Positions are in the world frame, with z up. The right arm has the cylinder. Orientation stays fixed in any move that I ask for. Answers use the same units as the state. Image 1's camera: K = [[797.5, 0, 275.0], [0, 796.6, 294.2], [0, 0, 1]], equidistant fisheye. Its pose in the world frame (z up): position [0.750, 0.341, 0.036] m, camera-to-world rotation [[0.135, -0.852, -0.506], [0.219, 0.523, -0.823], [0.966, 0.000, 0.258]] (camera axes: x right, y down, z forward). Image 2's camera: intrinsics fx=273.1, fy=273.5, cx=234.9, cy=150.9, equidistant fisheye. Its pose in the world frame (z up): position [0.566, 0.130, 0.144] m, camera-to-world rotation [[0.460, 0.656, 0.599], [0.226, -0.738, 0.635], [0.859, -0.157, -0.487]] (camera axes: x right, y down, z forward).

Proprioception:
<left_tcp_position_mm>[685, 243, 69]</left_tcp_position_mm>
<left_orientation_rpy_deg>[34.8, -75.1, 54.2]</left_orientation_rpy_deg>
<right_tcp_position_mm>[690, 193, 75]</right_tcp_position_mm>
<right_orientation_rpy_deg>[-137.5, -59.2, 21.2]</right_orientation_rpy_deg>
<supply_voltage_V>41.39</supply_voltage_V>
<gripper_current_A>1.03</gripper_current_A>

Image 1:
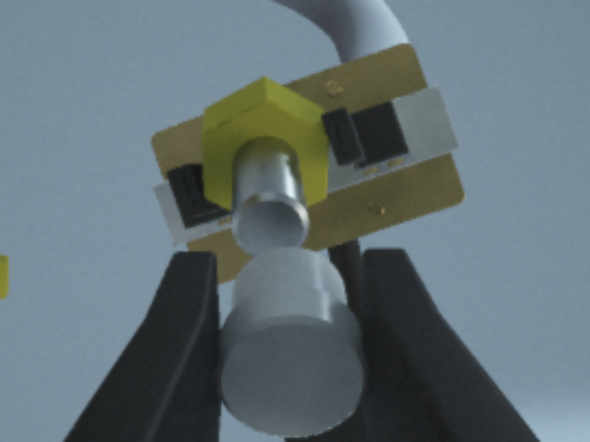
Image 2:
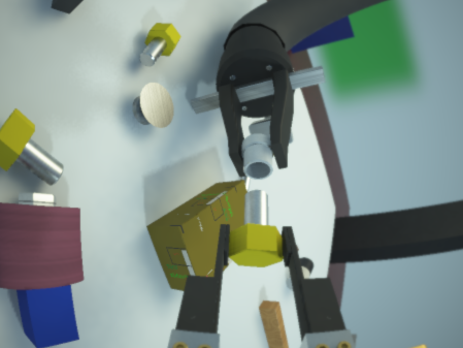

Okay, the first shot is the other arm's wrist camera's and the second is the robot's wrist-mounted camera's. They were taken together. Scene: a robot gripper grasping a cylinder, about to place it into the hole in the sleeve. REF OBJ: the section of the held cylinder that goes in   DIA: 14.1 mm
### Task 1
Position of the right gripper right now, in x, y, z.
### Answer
[690, 193, 75]
